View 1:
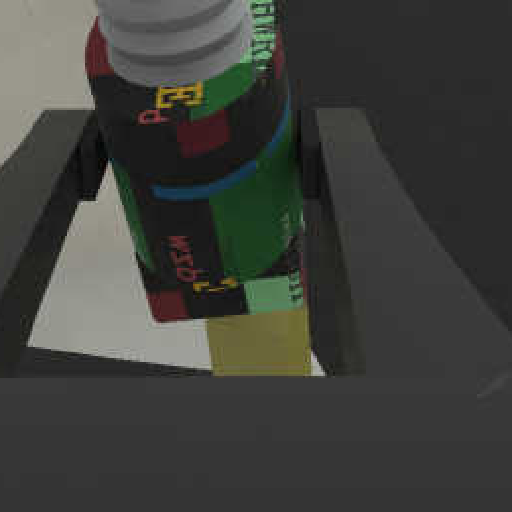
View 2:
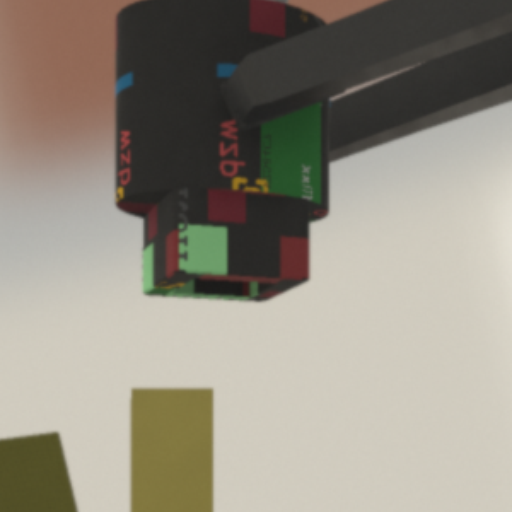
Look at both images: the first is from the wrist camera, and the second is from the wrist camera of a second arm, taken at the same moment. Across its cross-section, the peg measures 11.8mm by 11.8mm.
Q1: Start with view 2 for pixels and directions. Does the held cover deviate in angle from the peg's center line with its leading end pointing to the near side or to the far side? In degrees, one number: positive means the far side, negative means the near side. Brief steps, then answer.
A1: Leading end at (223, 288)
30 mm back along its center line: (224, 83)
If it were straight, that would be at (223, 89)
The difference has a component of 6.7 px to the near side
At about 2.88 px/mm, that's 6.7 / 2.88 = 2.3 mm
Its tail end leans asin(2.3 / 30) = 4° that way, so its leading end points to the far side
Answer: 4
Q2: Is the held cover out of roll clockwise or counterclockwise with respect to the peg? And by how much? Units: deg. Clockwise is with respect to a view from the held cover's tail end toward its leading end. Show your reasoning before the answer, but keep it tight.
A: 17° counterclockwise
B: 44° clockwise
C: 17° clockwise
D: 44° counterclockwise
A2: Across its leading end, its midline runs from (157, 284) to (287, 291)
Matched to the peg, that would run from (155, 288) to (291, 288)
So it's rolled about 17° counterclockwise
Answer: A
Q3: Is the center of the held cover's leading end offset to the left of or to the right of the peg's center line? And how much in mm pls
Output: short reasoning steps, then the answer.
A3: Leading end at (223, 288), peg at (173, 394)
Gap along the axis ≈ 15.9 mm
Pushed straight on, it lands at (223, 394)
Its miss has a component of 50.0 px right
Scale that way ≈ 6.74 px/mm
Offset = 50.0 / 6.74 = 7.4 mm
Answer: 7.4 mm right
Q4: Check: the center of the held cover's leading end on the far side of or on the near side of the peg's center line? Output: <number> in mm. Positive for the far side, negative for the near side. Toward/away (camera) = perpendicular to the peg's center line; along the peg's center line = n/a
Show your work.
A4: View 2: leading end at (223, 288), peg at (173, 394)
View 1: leading end at (230, 259), peg at (255, 298)
Let g be the gap along the axis, d the offset away from view 2's camera, and s the offset to the right in view 2
s ≈ 7.4 mm
In view 2 it looks 15.8 mm out along the axis: 0.99 g - 0.16 d = 15.8
In view 1 it looks -2.9 mm across the axis (right is positive): 0.94 d - 0.35 s = -2.9
Solving: g = 15.9 mm, d = -0.3 mm
Answer: -0.3
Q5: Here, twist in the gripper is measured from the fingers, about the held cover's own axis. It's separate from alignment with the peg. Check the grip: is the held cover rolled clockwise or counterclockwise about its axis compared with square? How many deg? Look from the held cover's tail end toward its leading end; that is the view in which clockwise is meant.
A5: 0°
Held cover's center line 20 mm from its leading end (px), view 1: (206, 149)
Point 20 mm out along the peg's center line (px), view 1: (245, 199)
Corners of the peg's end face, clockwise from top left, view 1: (230, 261), (305, 275), (283, 336), (205, 321)
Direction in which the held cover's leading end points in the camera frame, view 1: [0.14, 0.81, 0.57]
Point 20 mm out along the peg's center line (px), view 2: (173, 261)
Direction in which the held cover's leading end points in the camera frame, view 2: [0.00, 1.00, 0.04]
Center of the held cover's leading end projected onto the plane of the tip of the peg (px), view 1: (239, 337)
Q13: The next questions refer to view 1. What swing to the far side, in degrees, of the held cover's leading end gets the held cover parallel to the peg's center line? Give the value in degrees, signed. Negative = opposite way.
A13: 2
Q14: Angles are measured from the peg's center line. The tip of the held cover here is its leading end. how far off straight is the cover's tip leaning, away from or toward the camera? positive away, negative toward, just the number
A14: -2°
